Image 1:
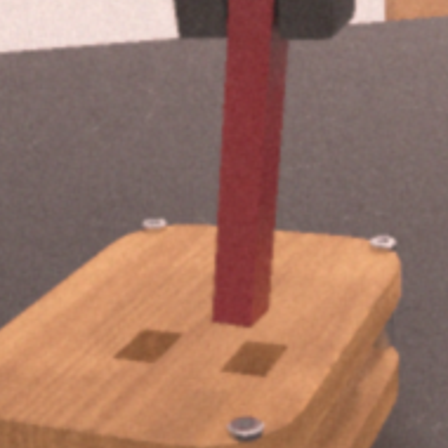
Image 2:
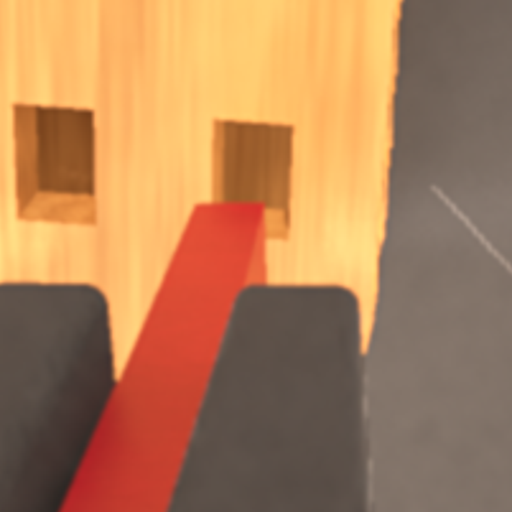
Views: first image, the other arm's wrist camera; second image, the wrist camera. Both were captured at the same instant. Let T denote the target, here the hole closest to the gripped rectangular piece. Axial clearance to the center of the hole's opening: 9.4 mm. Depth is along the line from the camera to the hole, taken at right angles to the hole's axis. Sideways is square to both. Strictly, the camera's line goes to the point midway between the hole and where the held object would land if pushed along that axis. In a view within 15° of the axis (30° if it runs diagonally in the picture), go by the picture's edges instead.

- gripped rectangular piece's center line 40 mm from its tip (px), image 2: x=181, y=436
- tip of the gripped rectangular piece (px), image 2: x=232, y=258
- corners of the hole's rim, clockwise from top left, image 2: x=212, y=118, x=293, y=124, x=289, y=240, x=210, y=234
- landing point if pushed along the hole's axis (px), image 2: x=246, y=219
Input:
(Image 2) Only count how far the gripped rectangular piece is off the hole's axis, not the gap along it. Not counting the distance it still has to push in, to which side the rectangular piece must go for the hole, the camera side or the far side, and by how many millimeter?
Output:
To the camera side, 4.2 mm.
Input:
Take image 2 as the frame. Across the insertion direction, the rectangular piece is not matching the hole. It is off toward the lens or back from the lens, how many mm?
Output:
Back from the lens, 4.2 mm.
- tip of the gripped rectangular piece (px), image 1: x=240, y=315
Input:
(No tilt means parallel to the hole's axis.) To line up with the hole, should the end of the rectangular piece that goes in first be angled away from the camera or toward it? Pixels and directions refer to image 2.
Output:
toward
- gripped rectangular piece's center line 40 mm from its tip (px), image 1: x=257, y=56
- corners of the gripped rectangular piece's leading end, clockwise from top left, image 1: x=211, y=322, x=231, y=304, x=269, y=309, x=250, y=328
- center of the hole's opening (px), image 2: x=251, y=180
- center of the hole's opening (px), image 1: x=254, y=358
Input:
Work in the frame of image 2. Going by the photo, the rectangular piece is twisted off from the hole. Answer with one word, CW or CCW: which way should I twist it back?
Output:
CW
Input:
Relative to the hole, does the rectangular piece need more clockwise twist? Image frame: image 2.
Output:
Yes.
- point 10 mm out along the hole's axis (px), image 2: x=236, y=220
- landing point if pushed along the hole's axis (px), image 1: x=243, y=368
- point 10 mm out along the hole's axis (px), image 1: x=252, y=302
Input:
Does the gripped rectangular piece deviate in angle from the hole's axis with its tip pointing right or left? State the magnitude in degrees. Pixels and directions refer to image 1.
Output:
left, 6 degrees
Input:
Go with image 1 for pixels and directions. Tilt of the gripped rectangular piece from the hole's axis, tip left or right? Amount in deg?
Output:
left, 6 degrees
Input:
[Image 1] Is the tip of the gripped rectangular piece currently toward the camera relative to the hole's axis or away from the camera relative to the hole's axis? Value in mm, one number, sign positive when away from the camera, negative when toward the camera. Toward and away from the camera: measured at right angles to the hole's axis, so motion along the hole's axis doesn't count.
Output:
-3.8
